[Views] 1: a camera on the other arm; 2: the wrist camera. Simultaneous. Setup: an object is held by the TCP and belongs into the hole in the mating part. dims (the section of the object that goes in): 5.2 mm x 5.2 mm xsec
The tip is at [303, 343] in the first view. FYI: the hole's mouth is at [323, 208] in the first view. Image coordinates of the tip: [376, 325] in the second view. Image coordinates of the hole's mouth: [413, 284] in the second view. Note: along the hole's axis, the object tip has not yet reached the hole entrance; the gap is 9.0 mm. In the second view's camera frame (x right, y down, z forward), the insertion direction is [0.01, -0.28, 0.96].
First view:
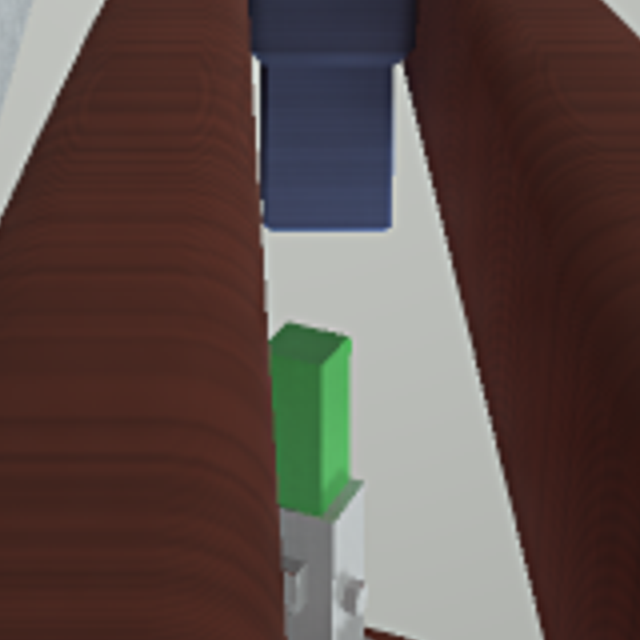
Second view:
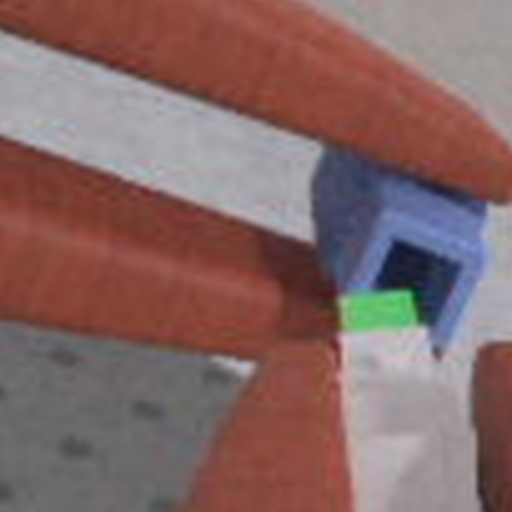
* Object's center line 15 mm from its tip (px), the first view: [302, 535]
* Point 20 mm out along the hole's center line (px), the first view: [321, 461]
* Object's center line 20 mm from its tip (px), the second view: [395, 429]
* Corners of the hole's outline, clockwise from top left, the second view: [394, 236], [464, 264], [433, 330], [363, 303]
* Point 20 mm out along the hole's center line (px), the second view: [436, 375]
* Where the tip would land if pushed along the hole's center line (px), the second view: [370, 287]
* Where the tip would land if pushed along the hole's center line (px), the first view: [304, 225]
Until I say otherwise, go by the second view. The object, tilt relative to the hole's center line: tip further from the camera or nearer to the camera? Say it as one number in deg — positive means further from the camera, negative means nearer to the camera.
0
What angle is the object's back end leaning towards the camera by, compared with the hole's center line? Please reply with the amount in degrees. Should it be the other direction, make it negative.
0
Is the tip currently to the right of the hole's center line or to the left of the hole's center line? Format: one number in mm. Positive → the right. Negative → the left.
-3.4
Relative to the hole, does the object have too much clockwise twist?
No.
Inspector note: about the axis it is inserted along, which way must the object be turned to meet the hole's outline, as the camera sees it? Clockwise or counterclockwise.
clockwise
